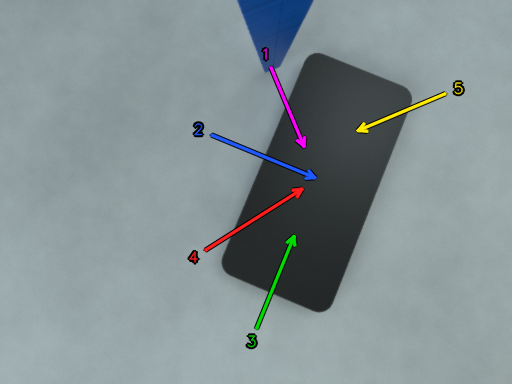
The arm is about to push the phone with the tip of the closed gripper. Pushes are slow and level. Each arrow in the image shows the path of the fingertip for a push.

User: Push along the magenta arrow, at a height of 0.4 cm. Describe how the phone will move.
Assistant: It slides, and turns clockwise by about 15° (seen from above).
